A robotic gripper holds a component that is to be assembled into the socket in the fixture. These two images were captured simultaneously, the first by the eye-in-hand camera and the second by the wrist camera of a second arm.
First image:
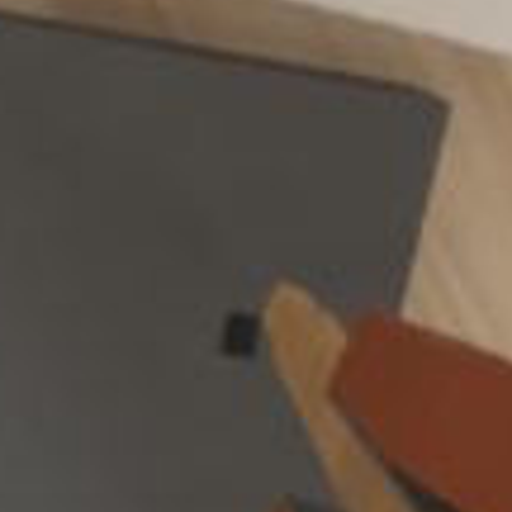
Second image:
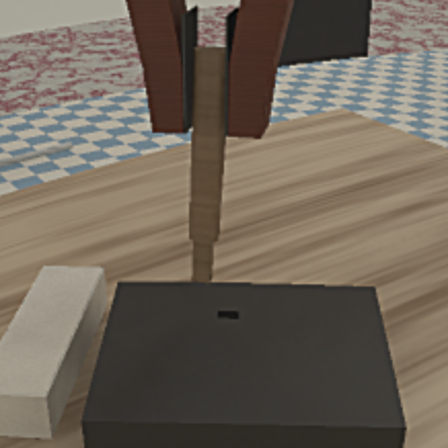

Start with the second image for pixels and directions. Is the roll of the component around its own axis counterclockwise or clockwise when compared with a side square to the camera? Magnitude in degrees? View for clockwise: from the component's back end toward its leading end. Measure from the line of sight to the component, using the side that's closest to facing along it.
Hard to tell from this view: somewhere between 29° clockwise and 22° counterclockwise. I'd look again from closer, or from another side.
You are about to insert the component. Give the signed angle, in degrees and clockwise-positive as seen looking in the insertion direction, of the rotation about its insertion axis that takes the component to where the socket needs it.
-10°
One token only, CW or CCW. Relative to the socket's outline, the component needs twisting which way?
CCW
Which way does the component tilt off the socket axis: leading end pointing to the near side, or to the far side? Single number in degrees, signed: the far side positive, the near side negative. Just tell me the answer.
0
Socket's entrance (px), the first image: (241, 336)
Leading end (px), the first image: (283, 305)
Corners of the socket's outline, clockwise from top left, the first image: (229, 311), (262, 317), (252, 360), (219, 354)
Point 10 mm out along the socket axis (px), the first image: (255, 361)
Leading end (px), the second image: (202, 279)
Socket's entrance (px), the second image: (228, 314)
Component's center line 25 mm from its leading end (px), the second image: (205, 197)
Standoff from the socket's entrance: 10.2 mm
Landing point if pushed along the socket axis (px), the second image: (202, 310)
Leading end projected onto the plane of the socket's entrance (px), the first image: (267, 282)
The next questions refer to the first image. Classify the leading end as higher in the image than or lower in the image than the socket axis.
Higher
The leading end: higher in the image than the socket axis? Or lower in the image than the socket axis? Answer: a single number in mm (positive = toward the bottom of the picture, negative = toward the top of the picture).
-7.0
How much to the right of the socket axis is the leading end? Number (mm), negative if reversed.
3.0
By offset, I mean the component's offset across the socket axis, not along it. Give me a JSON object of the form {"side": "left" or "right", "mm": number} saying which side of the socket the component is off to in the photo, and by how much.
{"side": "right", "mm": 3.0}
